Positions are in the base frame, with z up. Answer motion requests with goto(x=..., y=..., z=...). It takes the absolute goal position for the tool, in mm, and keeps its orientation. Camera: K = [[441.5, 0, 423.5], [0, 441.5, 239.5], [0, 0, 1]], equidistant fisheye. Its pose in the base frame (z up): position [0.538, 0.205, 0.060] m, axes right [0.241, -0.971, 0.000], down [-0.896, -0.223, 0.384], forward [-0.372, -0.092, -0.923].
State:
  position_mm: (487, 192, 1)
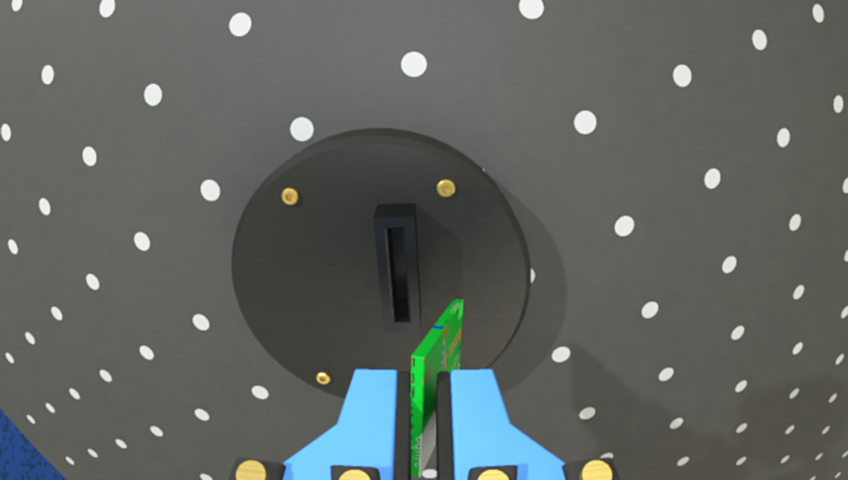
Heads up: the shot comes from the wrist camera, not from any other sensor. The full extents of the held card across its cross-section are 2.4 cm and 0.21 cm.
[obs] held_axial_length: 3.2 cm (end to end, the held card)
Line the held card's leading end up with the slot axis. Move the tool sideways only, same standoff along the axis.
goto(x=495, y=208, z=1)
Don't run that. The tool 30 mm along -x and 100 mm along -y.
goto(x=457, y=92, z=1)
